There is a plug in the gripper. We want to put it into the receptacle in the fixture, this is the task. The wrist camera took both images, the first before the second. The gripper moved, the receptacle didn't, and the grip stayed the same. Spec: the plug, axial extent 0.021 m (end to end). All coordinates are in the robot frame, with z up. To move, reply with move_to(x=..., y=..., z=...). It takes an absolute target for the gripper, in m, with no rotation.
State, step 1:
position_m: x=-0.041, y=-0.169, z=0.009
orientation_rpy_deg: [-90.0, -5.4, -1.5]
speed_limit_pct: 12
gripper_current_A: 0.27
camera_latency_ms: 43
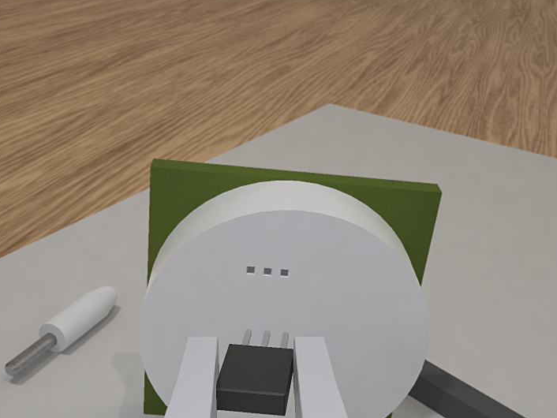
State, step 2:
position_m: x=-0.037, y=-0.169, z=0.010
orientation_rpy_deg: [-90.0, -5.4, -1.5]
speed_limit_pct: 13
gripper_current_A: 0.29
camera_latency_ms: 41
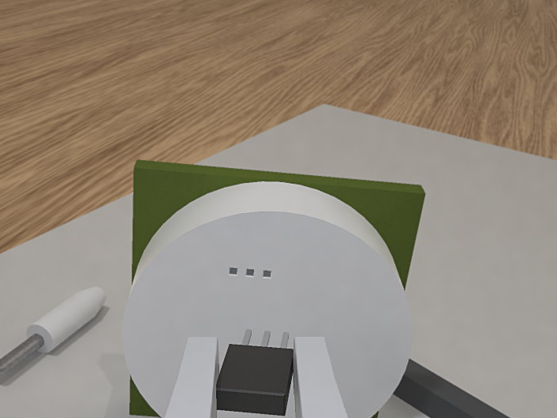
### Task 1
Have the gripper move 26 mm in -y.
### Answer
move_to(x=-0.037, y=-0.195, z=0.010)
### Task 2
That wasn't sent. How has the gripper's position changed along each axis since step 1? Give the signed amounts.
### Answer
x=0.004, y=0.000, z=0.001
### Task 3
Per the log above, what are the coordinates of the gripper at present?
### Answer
x=-0.037, y=-0.169, z=0.010
